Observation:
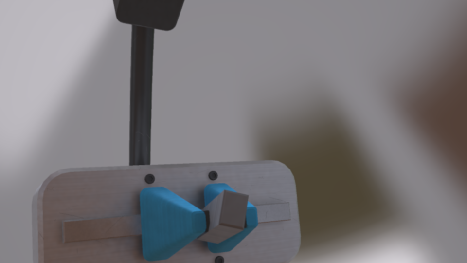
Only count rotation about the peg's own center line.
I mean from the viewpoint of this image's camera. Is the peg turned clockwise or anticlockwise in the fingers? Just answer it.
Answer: Clockwise
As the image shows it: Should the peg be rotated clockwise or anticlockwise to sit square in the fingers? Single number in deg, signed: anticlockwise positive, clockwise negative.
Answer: +18
